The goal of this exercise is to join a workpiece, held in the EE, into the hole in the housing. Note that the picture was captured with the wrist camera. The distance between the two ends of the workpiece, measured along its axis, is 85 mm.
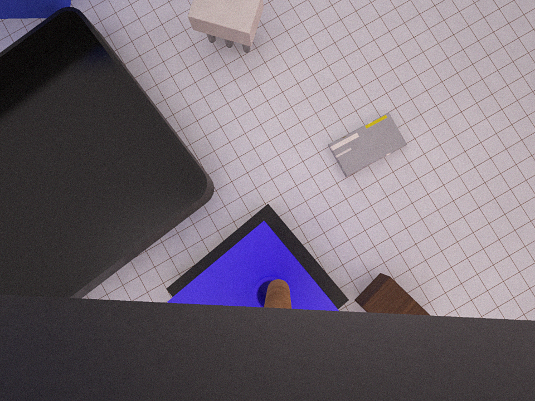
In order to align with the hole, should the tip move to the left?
Yes
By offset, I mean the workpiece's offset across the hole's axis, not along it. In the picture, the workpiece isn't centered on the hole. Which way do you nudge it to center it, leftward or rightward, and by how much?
Leftward, 3 mm
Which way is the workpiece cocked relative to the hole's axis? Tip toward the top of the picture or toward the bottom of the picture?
Up
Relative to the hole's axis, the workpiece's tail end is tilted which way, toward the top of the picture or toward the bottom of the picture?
Down
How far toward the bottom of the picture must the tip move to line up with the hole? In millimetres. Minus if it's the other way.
2
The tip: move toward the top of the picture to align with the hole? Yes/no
No
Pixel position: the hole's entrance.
(271, 295)
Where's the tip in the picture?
(278, 290)
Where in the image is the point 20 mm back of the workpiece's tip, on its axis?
(278, 298)
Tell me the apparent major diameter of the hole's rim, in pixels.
29
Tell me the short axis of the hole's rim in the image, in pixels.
28
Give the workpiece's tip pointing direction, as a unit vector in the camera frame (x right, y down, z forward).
[0.03, 0.04, 1.00]
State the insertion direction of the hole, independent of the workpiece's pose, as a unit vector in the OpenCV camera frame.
[0.03, 0.08, 1.00]
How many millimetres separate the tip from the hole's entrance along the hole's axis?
Can't tell exactly from nearly end-on: about 0 to 4 mm. A side view would settle it.
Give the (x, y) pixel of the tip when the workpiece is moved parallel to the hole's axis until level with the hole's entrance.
(278, 290)
